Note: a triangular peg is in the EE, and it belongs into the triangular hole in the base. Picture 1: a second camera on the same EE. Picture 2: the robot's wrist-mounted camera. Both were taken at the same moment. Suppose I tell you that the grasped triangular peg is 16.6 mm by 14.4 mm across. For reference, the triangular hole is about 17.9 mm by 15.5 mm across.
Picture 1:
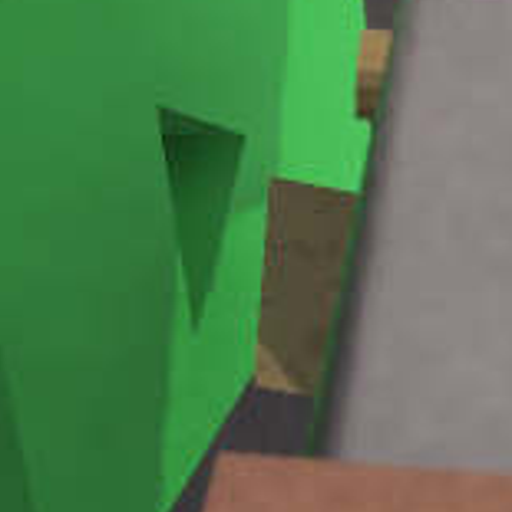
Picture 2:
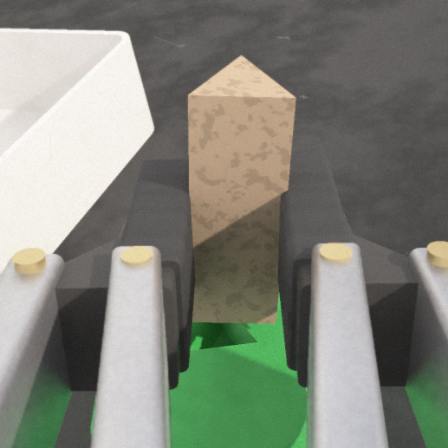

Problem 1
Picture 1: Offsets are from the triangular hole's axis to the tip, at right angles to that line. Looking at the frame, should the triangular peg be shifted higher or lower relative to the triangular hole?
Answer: Higher
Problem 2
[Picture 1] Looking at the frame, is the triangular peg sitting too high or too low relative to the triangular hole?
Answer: Too low
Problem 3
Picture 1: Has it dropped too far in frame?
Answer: Yes
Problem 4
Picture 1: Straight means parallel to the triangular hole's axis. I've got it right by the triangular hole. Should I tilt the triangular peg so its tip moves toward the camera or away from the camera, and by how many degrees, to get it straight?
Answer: Tip away from the camera, 5°
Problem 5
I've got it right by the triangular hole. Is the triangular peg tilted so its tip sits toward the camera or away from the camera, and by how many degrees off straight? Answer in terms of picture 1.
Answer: Tip toward the camera, 5°
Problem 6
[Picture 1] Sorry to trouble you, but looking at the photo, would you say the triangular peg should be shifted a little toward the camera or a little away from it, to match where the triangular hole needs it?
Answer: toward
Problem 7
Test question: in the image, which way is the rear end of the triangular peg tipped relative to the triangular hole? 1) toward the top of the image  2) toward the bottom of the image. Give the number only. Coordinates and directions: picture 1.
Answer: 2
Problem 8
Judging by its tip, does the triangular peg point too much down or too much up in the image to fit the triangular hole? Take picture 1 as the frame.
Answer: up
